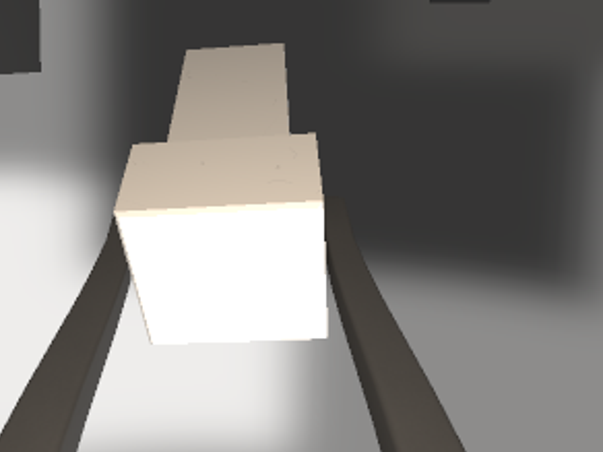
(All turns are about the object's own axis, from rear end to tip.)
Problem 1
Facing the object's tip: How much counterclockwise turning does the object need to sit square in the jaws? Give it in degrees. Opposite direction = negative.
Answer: 5.8
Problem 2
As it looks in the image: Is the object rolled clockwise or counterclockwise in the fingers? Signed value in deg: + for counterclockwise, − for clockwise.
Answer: 5.8
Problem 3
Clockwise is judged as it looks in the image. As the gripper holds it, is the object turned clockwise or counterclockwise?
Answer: Counterclockwise
